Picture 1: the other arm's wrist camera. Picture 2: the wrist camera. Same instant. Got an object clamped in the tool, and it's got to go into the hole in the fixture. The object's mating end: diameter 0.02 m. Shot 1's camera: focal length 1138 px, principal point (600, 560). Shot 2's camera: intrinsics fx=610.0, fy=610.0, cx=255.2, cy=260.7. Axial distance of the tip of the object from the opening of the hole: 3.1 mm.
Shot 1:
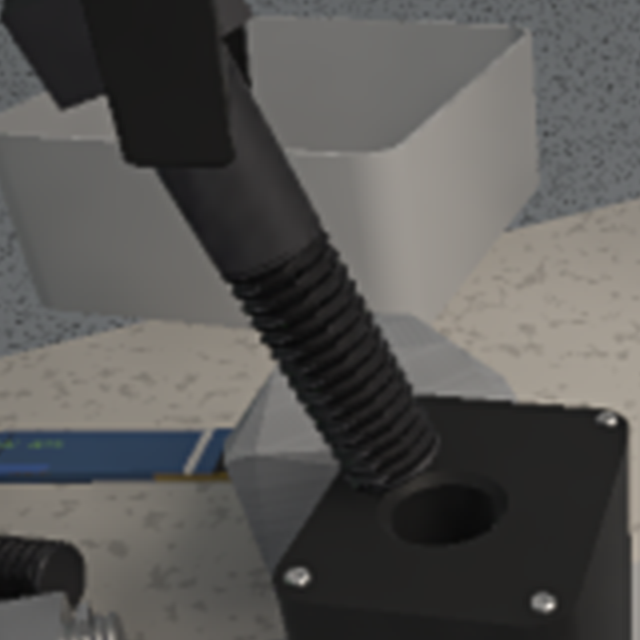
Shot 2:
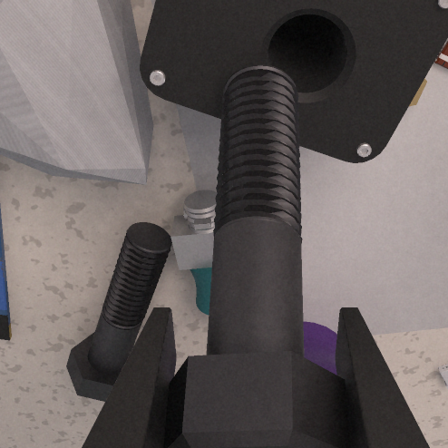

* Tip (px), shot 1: (396, 462)
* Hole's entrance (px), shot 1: (443, 506)
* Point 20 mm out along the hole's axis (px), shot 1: (431, 414)
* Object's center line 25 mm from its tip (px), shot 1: (334, 356)
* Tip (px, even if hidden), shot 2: (260, 92)
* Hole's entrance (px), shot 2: (307, 58)
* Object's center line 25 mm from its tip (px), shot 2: (259, 165)
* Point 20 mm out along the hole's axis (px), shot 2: (313, 89)
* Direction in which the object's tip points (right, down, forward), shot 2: [0.02, -0.85, 0.53]
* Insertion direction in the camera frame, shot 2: [0.00, -0.63, 0.78]
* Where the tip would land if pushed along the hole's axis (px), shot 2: (260, 87)
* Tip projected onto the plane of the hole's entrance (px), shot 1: (398, 475)
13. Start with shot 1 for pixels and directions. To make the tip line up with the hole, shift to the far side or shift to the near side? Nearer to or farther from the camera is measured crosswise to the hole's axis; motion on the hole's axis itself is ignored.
Near side
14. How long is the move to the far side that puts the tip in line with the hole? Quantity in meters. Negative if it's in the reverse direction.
-0.0124
